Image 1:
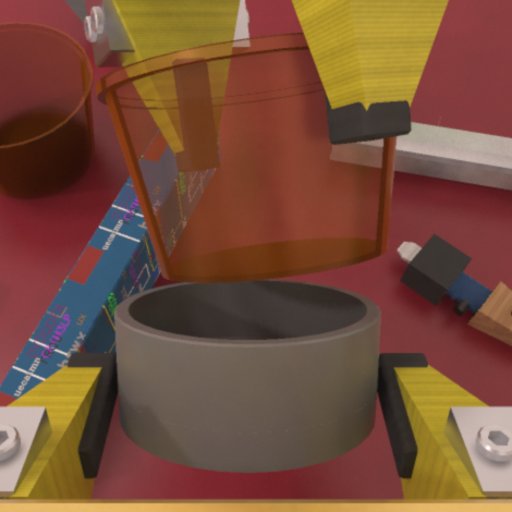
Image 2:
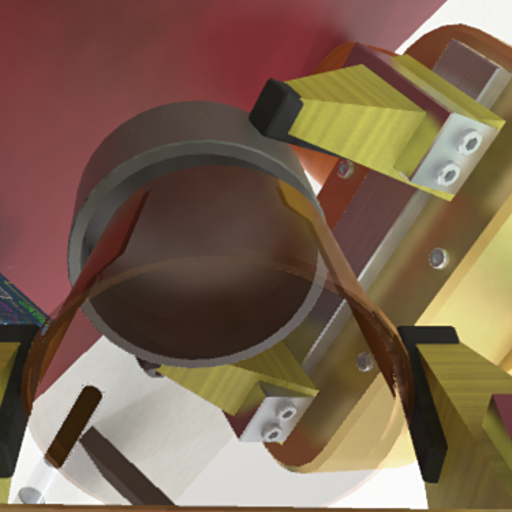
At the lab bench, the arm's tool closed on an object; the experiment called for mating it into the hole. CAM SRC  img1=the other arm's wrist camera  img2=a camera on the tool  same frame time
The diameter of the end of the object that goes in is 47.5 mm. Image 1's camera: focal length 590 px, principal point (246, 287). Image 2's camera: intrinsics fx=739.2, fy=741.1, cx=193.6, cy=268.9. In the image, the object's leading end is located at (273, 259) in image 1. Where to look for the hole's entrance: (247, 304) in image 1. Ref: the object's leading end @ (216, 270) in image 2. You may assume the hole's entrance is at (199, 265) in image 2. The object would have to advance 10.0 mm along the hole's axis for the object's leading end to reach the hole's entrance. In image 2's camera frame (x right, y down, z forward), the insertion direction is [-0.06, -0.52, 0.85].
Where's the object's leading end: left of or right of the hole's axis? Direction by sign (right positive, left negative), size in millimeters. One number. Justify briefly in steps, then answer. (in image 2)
Leading end at (216, 270), hole at (199, 265)
Gap along the axis ≈ 10.0 mm
Pushed straight in, it lands at (212, 245)
Its miss has a component of 15.3 px right
Scale that way ≈ 4.69 px/mm
Offset = 15.3 / 4.69 = 3.3 mm
=> 3.3
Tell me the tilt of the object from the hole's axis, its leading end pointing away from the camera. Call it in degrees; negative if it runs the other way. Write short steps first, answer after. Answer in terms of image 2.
If it were straight, the object would be seen about 32° from end-on
It's seen about 37° from end-on
Its back end leans 37 - 32 = 5° farther from the camera, so its leading end points closer to the camera
=> -5
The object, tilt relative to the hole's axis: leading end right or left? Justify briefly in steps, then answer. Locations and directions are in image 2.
Leading end at (216, 270)
30 mm back along its center line: (216, 377)
If it were straight, that would be at (231, 364)
The difference has a component of 17.0 px left
At about 6.01 px/mm, that's 17.0 / 6.01 = 2.8 mm
Its back end leans asin(2.8 / 30) = 5° that way, so its leading end points right
=> right
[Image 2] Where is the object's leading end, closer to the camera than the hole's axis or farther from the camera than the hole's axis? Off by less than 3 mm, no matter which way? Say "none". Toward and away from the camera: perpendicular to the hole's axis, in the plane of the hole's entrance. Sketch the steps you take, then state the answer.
Image 2: leading end at (216, 270), hole at (199, 265)
Image 1: leading end at (273, 259), hole at (247, 304)
Let g be the gap along the axis, d the offset away from image 2's camera, and s the offset to the right in image 2
s ≈ 3.3 mm
In image 2 it looks 1.3 mm out along the axis: 0.52 g + 0.86 d - 0.02 s = 1.3
In image 1 it looks 9.6 mm out along the axis: 0.97 g - 0.13 d - 0.21 s = 9.6
Solving: g = 10.0 mm, d = -4.5 mm
=> closer
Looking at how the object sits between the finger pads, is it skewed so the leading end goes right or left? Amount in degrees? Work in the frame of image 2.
0 degrees
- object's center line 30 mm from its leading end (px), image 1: (256, 114)
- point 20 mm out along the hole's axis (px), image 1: (247, 211)
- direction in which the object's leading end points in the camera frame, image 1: [0.12, 0.98, 0.18]
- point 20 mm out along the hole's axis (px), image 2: (206, 319)
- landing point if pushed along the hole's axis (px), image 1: (272, 304)
